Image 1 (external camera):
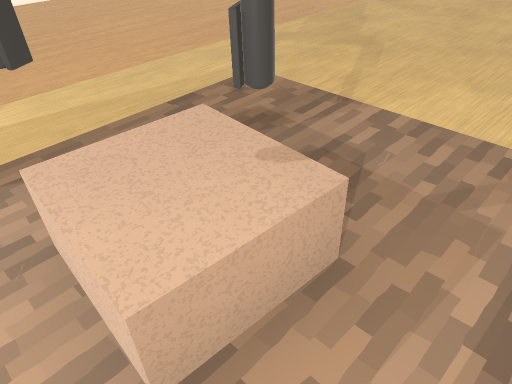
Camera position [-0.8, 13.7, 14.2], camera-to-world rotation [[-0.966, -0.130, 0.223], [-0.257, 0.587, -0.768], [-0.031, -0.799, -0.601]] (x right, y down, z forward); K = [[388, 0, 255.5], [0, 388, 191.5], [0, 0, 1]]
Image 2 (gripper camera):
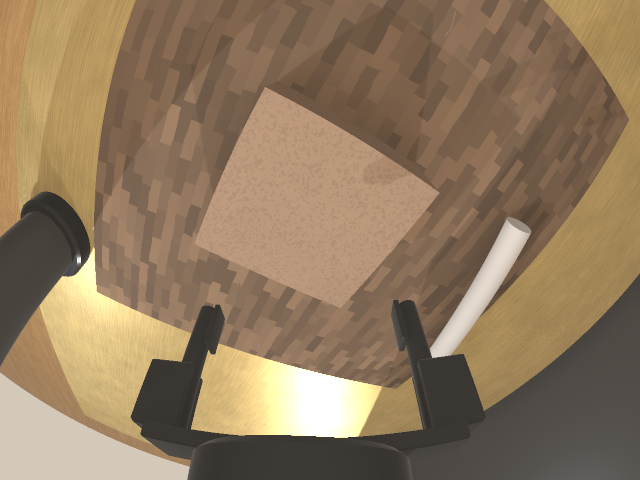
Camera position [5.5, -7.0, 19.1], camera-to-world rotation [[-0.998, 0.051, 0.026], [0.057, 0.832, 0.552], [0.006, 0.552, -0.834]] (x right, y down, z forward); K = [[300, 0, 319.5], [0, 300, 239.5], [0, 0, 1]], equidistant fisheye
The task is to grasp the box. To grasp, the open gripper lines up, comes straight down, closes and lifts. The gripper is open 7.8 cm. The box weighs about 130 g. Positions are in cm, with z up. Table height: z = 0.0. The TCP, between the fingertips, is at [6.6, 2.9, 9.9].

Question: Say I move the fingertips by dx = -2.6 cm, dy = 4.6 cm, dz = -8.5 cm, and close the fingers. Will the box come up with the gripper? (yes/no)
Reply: no
